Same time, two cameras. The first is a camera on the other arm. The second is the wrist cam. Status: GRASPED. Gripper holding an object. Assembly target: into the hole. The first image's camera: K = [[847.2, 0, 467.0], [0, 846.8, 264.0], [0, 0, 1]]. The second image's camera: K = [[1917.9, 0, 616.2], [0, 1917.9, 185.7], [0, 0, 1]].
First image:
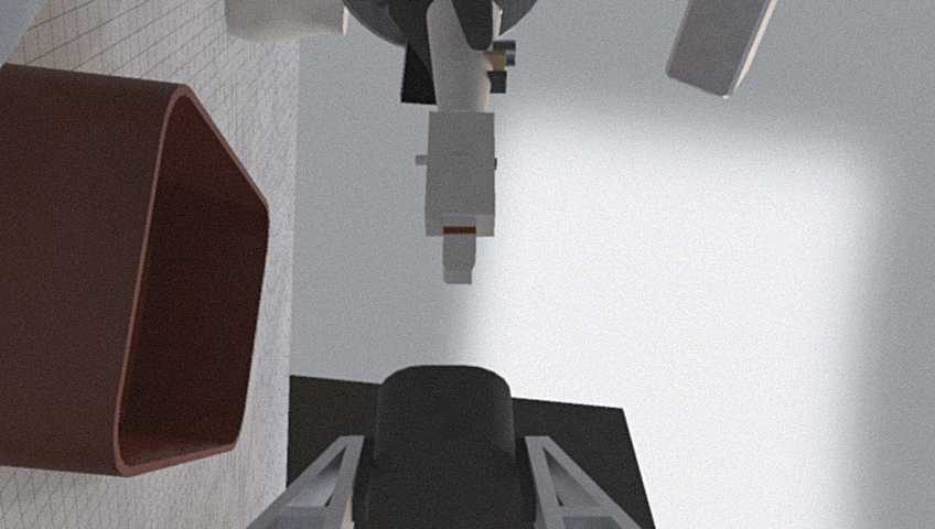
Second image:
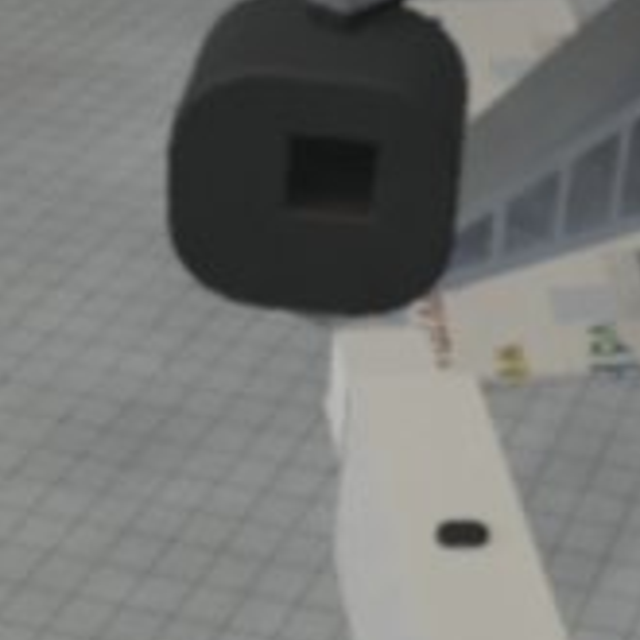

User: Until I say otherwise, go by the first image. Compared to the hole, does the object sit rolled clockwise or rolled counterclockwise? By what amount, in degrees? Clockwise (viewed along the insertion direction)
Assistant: clockwise, 1°
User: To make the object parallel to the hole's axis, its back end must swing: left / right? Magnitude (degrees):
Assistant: left, 1°
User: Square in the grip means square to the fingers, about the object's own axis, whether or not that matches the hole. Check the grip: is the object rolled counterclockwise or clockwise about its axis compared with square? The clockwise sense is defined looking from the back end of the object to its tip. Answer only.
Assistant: clockwise
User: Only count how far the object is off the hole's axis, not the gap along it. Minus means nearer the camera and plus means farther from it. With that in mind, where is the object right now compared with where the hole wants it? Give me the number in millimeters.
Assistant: -5.8 mm
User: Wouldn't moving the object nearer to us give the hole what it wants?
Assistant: No
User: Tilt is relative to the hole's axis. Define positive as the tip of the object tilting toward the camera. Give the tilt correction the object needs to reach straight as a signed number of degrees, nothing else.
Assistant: 14
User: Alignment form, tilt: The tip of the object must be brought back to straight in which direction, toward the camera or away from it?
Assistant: The tip must be brought back 14° toward the camera.
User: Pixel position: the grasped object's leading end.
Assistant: [459, 277]
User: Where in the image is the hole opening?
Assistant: [457, 400]
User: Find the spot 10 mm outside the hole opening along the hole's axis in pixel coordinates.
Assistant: [457, 358]
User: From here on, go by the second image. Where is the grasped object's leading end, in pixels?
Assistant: [373, 357]
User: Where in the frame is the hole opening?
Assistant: [331, 178]
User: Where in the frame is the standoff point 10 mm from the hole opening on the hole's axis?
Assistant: [317, 239]
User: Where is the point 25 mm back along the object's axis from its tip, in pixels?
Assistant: [436, 585]
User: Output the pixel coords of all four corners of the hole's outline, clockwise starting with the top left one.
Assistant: [289, 135], [378, 144], [372, 220], [285, 211]
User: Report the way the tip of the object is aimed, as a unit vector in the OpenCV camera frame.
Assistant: [-0.26, -0.49, 0.83]
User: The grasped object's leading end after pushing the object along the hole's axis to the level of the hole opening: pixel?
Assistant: [401, 182]
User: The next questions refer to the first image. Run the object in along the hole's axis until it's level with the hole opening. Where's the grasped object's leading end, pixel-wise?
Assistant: [460, 380]
